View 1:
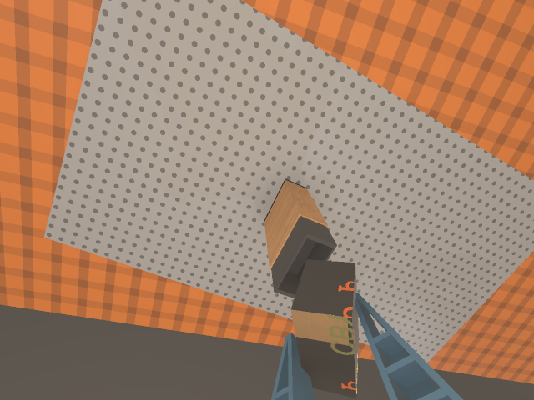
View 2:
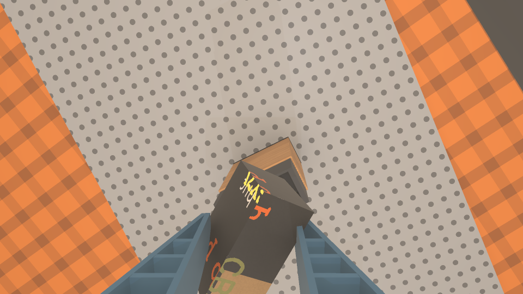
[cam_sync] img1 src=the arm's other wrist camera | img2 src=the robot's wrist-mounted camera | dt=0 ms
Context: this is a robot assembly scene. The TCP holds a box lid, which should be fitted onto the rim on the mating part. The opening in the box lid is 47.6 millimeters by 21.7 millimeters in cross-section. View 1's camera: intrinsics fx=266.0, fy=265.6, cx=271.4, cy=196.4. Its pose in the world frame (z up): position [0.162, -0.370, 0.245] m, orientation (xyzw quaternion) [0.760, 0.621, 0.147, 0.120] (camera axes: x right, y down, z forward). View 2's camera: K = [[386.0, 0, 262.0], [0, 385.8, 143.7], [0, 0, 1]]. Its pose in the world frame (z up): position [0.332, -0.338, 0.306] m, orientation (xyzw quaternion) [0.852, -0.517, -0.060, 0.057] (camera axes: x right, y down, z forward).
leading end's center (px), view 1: (333, 298)
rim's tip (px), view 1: (304, 269)
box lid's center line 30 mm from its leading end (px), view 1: (326, 350)
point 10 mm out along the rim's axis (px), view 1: (307, 279)
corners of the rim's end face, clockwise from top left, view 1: (307, 233), (337, 245), (302, 301), (273, 291)
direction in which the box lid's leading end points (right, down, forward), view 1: [0.31, -0.42, 0.85]
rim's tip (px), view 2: (261, 203)
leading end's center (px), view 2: (237, 215)
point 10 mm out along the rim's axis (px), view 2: (260, 209)
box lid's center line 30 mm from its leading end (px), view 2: (256, 252)
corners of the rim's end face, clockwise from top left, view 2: (213, 204), (291, 167), (309, 201), (231, 238)
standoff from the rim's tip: 30 mm
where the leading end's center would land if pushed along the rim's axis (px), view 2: (243, 196)
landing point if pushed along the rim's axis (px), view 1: (320, 264)
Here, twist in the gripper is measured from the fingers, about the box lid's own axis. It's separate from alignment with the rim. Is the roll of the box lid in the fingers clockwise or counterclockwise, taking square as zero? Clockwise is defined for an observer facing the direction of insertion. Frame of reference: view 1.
clockwise
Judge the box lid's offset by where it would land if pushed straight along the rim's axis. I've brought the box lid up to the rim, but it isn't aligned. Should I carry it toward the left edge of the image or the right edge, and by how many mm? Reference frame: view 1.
The left edge, 10 mm
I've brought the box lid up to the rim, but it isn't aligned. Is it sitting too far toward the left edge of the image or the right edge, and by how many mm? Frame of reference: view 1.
The right edge, 10 mm
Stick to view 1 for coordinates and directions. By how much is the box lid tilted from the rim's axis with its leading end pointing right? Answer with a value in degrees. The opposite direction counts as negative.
23
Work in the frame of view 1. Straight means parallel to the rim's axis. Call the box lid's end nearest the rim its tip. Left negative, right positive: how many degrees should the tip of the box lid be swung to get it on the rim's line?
-23°
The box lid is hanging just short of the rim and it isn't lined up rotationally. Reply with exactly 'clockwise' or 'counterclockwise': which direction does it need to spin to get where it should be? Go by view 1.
clockwise
